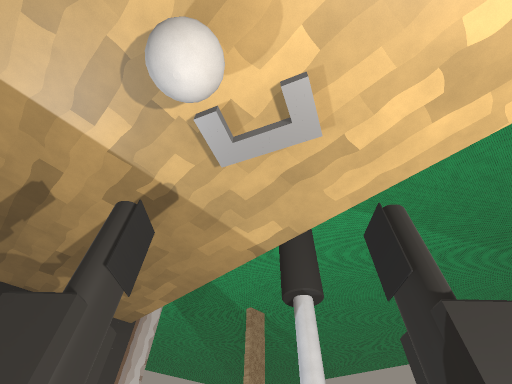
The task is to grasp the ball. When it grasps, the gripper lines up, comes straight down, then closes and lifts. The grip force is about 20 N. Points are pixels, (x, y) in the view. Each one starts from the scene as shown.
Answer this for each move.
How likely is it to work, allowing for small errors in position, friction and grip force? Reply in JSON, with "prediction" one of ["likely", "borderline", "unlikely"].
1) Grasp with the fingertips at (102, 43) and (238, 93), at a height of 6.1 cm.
{"prediction": "unlikely"}
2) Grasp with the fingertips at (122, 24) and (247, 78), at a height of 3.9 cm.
{"prediction": "likely"}
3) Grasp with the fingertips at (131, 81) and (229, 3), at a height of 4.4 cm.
{"prediction": "borderline"}
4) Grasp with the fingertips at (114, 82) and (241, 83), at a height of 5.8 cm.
{"prediction": "unlikely"}
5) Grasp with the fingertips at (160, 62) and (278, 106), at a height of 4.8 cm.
{"prediction": "unlikely"}
